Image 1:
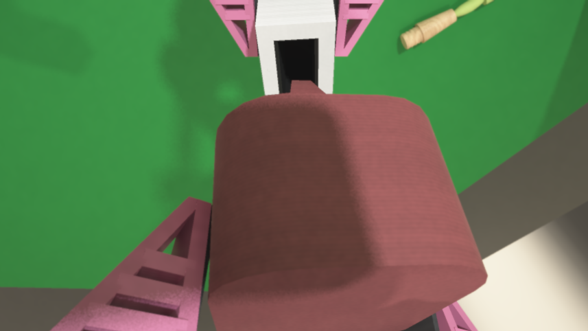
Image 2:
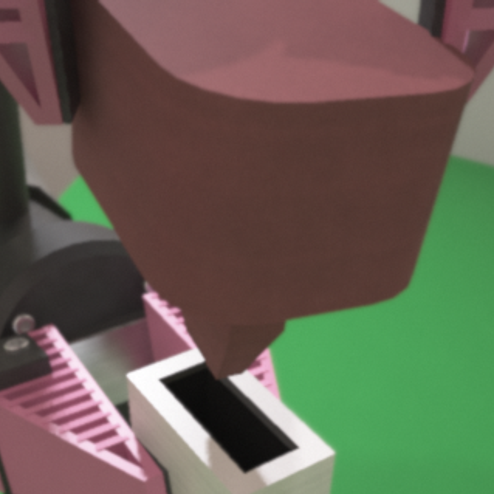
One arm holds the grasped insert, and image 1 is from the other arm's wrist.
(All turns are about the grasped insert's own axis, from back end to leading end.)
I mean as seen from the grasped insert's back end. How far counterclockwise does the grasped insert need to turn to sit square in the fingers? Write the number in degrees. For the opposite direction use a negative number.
-25

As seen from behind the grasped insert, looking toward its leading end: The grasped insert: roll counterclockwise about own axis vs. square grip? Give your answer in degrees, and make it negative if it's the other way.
+25

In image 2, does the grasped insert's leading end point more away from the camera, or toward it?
Away

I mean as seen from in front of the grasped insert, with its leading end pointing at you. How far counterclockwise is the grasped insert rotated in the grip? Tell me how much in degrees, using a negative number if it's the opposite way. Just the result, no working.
-25
